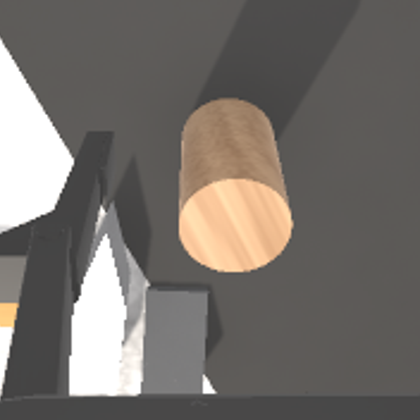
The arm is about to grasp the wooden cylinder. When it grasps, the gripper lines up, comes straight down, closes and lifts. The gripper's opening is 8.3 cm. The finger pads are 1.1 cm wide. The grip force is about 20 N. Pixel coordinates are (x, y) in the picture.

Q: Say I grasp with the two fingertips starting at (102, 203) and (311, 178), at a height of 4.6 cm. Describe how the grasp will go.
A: It's held firmly, and lifts cleanly.
